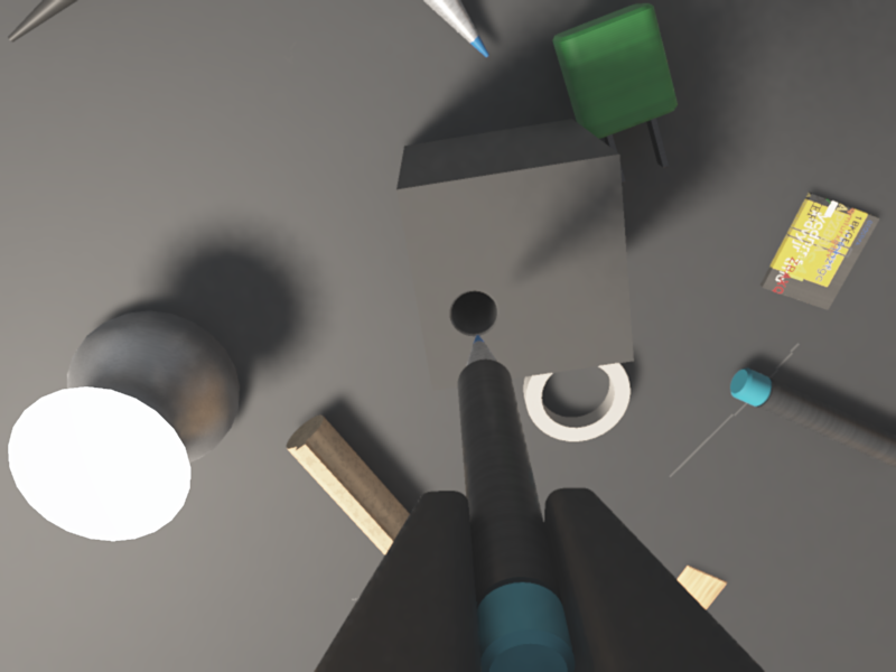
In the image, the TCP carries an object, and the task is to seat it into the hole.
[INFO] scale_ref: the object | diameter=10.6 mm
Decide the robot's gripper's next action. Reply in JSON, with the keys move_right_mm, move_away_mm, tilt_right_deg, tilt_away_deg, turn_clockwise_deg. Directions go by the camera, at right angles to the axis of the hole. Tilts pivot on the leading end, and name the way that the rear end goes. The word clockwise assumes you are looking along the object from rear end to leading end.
{"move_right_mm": 0.0, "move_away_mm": 0.1, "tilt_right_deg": 0, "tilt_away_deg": 0, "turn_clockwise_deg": 0}

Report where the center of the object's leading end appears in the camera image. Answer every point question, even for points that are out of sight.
x=477, y=337

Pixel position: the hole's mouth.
x=474, y=313

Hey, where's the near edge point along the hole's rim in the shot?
x=471, y=291

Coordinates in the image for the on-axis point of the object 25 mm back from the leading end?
x=485, y=388

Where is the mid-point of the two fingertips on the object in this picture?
x=506, y=527

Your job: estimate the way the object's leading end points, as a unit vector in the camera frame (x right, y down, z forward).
[-0.02, -0.39, 0.92]

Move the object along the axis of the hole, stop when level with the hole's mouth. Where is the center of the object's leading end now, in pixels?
x=474, y=313

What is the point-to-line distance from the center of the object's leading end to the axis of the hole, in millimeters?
0 mm
